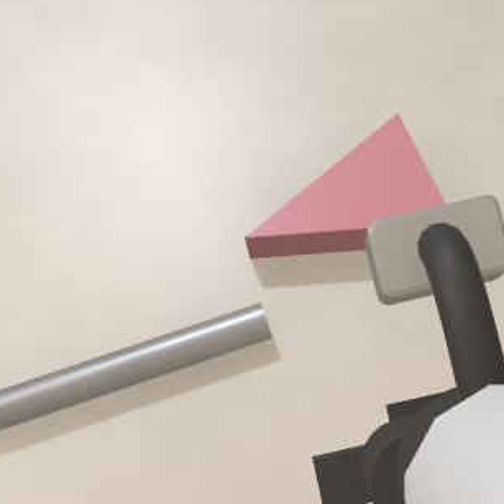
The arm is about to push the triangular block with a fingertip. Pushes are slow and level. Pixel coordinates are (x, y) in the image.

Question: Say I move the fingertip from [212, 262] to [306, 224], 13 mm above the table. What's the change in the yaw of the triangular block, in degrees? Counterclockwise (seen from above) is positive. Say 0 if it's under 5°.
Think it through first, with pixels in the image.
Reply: In the image, it goes mostly right.
The center of mass is at [366, 200].
The push's line passes through the center of mass.
Pushing right, through the center of mass, slides it with almost no turn.
Answer: 0
